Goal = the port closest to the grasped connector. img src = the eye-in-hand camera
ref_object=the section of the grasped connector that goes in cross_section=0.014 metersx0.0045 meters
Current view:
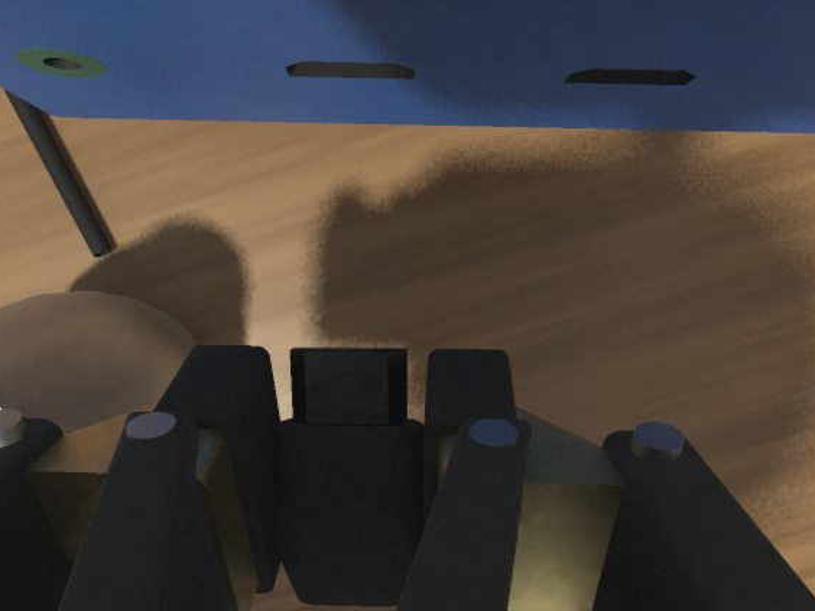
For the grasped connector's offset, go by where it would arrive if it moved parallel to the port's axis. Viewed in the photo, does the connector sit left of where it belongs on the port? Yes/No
Yes
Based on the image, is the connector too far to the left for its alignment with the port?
Yes
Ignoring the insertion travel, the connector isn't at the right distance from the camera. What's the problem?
It's too close to the camera.
